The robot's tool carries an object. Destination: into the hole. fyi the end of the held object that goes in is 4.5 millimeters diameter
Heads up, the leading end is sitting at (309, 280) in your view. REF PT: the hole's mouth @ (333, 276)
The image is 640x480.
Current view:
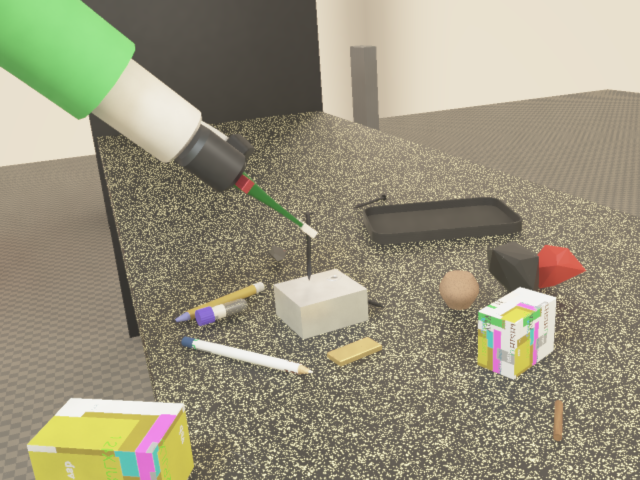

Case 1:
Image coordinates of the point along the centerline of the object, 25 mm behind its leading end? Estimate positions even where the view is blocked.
(308, 255)
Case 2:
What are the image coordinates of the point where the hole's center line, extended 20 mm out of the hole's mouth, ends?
(332, 258)
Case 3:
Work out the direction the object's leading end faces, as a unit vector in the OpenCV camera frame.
[0.01, 0.99, 0.16]
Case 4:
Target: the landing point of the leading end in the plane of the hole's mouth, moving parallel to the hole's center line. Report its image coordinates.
(309, 282)
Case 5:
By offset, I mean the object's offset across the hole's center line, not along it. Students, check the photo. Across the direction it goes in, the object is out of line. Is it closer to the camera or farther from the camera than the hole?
Closer
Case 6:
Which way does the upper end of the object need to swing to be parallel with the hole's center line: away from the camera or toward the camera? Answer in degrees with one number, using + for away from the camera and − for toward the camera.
-10
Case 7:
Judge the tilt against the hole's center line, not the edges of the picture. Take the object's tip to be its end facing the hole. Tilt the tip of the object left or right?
Right
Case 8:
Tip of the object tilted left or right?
Left
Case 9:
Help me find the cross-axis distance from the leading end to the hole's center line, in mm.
26.3
